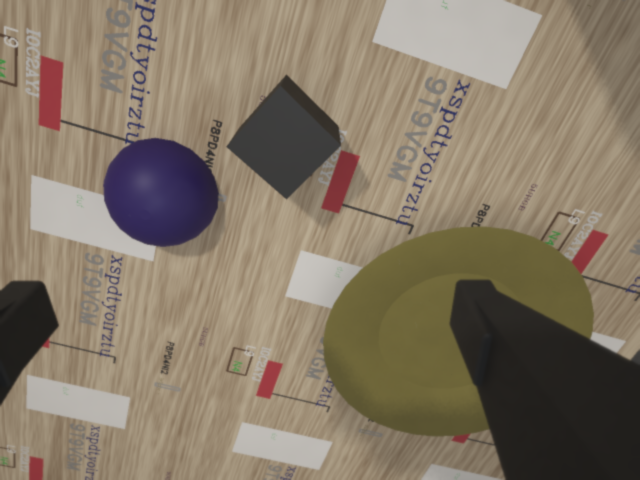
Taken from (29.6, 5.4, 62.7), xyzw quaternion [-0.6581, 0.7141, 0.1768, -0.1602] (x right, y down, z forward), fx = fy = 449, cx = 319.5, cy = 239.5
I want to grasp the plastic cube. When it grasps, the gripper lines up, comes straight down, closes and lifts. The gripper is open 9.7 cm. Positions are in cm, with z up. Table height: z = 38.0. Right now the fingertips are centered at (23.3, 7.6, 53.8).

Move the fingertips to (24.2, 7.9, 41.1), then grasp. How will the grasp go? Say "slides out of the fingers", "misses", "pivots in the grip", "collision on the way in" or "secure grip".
secure grip

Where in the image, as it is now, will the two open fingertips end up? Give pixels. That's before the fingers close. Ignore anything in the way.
(180, 136) and (380, 135)

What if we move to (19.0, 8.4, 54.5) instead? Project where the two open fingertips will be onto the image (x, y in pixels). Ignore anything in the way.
(66, 451) and (421, 450)

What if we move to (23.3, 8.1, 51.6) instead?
(79, 259) and (416, 258)

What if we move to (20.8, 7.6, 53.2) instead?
(95, 365) and (442, 364)
